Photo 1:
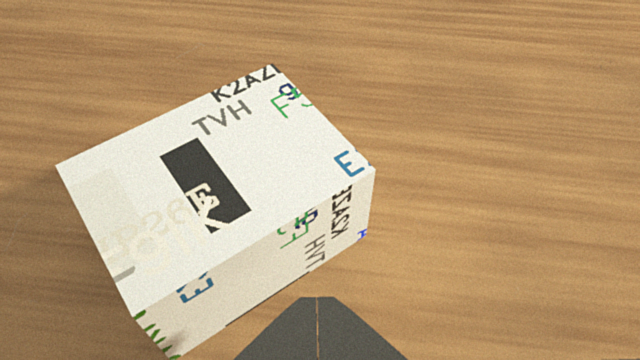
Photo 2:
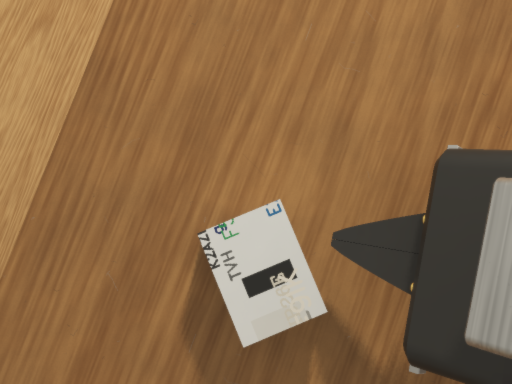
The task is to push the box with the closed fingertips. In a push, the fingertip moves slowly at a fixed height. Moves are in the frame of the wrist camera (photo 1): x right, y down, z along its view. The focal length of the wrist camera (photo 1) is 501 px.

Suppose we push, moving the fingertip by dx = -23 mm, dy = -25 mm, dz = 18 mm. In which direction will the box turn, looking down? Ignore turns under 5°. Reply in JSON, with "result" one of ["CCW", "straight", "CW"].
{"result": "straight"}

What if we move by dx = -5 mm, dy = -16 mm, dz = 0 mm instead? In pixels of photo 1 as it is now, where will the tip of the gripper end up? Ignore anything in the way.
[297, 251]

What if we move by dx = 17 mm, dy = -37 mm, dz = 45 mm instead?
[368, 167]

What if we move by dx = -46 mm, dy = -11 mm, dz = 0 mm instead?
[130, 269]

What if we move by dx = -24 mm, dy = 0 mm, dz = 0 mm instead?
[218, 315]

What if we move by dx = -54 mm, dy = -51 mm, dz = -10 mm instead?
[78, 101]
